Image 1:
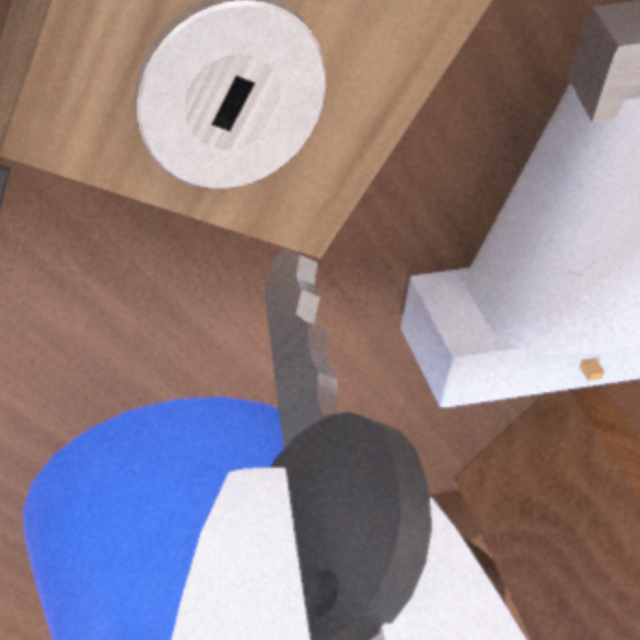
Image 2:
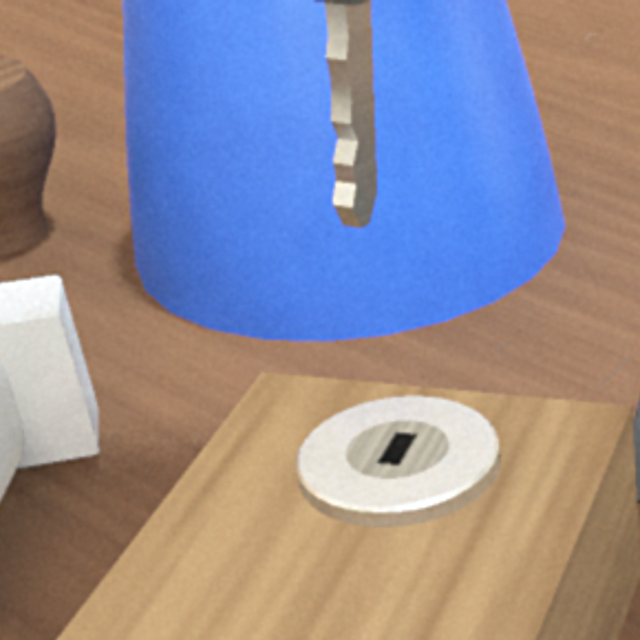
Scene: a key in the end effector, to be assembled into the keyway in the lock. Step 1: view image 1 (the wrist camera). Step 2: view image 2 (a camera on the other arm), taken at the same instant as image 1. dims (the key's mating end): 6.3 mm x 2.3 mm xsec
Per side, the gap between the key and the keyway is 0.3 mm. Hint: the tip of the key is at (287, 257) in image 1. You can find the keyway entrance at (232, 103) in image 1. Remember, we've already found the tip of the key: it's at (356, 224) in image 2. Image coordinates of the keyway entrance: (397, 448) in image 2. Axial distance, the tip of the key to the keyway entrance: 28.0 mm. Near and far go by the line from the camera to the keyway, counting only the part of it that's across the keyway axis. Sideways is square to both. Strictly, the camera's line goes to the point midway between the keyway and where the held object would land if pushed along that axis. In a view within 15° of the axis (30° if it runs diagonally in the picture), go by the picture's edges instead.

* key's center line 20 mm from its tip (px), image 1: (309, 405)
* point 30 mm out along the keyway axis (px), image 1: (290, 242)
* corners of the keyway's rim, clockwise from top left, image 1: (235, 74), (256, 82), (230, 132), (210, 124)
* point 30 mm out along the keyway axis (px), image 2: (360, 220)
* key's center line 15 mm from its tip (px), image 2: (351, 88)
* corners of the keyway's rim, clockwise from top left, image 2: (395, 432), (418, 434), (399, 466), (376, 464)
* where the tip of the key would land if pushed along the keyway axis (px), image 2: (390, 434)
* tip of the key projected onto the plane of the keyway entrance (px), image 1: (235, 128)

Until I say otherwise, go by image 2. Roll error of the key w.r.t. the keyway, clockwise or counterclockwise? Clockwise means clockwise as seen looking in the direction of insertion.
clockwise

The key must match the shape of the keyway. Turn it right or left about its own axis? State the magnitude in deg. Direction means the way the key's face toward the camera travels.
5 degrees right

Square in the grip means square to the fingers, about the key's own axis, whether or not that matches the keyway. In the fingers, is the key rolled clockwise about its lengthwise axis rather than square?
yes

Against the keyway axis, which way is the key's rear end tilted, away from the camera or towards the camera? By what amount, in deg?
8 degrees away

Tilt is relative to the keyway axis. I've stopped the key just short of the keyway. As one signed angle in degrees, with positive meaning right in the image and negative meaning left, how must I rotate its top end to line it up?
-7°
